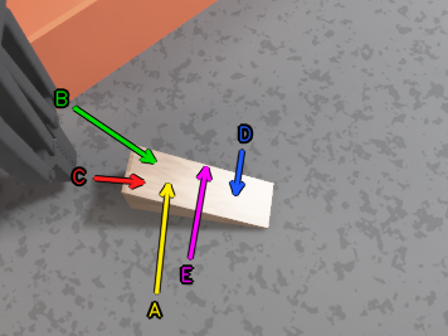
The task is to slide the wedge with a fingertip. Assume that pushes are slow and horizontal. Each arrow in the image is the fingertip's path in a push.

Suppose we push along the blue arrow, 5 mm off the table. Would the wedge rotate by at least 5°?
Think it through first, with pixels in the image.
The push goes from (242, 151) to (235, 193).
In the image, it goes mostly down.
The center of mass is at (183, 188).
The push's line passes right of the center of mass.
Pushing down, right of the center of mass, turns it clockwise.
Answer: Yes.
